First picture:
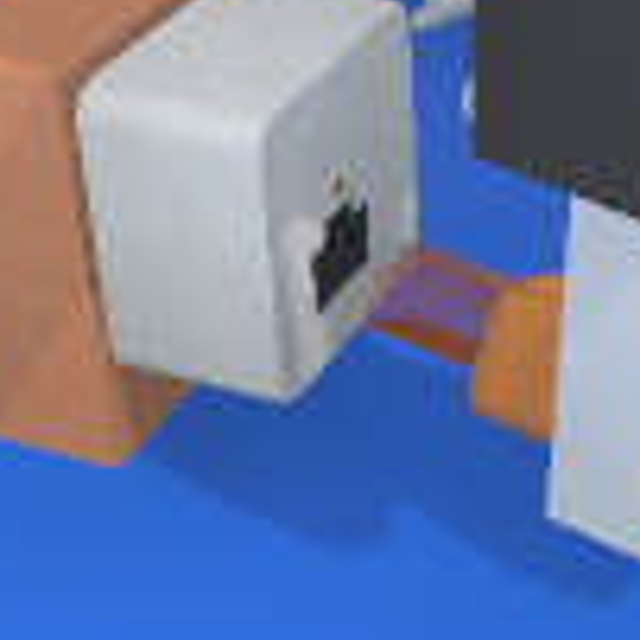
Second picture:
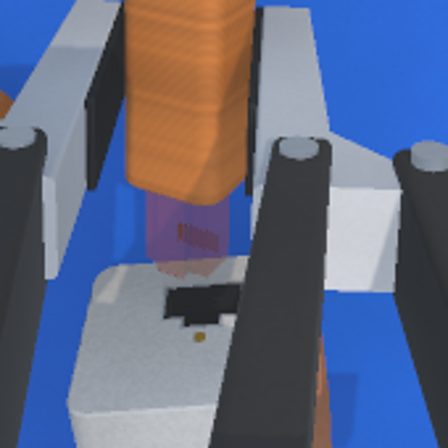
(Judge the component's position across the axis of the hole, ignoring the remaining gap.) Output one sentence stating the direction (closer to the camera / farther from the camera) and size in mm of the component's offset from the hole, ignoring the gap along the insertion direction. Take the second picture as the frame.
The component is 4.6 mm farther from the camera.
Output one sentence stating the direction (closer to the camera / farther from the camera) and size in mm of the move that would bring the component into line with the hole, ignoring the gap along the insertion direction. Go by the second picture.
Move it 4.6 mm closer to the camera.
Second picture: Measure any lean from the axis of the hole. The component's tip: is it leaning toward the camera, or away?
toward
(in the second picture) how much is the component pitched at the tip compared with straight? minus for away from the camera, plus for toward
+4°
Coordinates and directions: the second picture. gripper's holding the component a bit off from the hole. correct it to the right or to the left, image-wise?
to the right
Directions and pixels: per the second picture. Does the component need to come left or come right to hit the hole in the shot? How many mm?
Right, 1.5 mm
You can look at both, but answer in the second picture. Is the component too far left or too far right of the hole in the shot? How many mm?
Left, 1.5 mm
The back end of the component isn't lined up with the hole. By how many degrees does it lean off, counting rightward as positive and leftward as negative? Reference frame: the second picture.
+9°
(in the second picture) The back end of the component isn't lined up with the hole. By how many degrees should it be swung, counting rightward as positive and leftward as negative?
-9°
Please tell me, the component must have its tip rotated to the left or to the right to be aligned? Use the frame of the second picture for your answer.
To the right.
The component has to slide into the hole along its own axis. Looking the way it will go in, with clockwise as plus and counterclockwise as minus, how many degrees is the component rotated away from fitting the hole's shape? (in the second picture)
+26°
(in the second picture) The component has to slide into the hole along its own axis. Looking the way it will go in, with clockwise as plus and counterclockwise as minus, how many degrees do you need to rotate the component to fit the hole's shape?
-26°
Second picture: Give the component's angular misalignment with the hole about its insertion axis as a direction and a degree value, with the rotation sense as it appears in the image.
clockwise 26 deg
